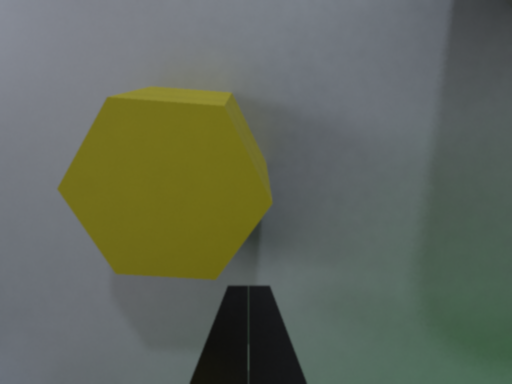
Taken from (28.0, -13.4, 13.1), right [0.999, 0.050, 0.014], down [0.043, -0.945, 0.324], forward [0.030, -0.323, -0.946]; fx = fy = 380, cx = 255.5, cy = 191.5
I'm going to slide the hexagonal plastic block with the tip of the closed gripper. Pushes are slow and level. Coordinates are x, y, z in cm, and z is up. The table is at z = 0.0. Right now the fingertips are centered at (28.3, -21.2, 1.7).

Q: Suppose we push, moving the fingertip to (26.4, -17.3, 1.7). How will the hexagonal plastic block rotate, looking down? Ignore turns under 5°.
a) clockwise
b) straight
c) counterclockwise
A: b

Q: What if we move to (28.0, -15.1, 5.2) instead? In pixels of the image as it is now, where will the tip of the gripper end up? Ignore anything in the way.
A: (246, 146)

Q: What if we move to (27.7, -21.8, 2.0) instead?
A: (228, 315)

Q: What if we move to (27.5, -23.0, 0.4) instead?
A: (225, 315)

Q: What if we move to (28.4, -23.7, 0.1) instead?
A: (248, 326)
